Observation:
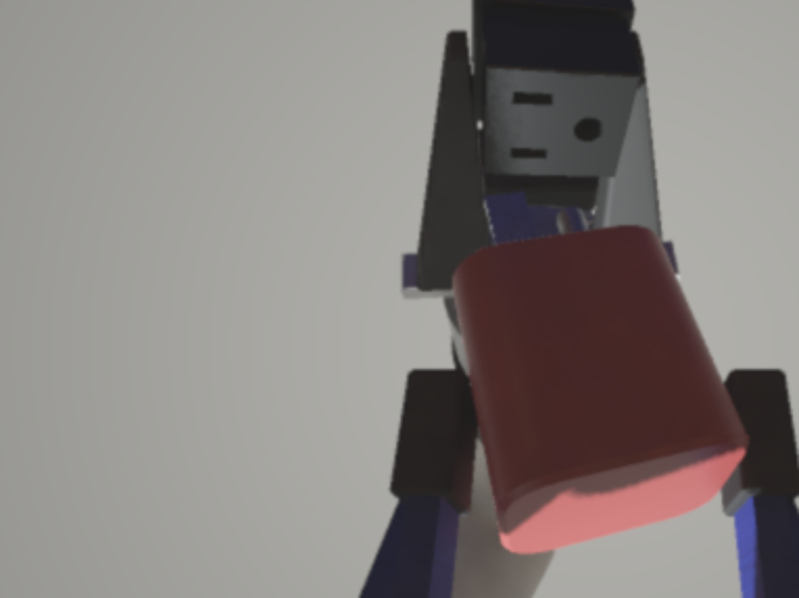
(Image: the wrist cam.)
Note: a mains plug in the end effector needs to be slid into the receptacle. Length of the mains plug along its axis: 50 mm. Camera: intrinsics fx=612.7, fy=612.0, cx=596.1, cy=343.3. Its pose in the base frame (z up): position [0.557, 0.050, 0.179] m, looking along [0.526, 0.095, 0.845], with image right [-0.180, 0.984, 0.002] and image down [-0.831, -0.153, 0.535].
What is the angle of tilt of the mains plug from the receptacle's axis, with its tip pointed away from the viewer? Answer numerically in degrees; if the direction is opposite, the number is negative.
2

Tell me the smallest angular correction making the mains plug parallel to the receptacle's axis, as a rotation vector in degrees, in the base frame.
[0, 2, 8]

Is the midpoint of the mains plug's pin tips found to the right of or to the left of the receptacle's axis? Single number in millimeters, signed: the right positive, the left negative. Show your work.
Tip at [535, 220], receptacle at [557, 128]
Gap along the axis ≈ 22.9 mm
Pushed straight in, it lands at [525, 126]
Its miss has a component of 31.8 px to the left
Scale that way ≈ 5.33 px/mm
Offset = 31.8 / 5.33 = 6.0 mm
Answer: -6.0

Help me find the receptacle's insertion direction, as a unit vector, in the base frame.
[1.00, 0.05, -0.05]

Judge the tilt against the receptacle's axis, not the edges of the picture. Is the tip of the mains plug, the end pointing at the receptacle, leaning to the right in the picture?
No

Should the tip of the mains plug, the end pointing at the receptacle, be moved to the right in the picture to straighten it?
Yes

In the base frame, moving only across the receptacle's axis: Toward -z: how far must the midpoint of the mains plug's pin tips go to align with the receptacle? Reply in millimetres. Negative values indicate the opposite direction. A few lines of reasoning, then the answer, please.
Move to the right ≈ 6.0 mm, along [-0.05, 1.00, -0.03]
Move away from the viewer ≈ 1.2 mm, along [0.05, 0.03, 1.00]
z: 6.0 × -0.03 + 1.2 × 1.0 = 1.0 mm
Answer: -1.0

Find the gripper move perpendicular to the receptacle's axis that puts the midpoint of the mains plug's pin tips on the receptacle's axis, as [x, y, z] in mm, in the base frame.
[-0.3, 6.0, 1.0]

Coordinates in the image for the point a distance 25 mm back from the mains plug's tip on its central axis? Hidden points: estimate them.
[572, 340]

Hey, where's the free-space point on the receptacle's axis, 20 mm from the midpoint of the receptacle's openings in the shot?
[569, 208]

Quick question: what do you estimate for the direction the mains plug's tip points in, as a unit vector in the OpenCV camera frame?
[-0.27, -0.82, 0.51]
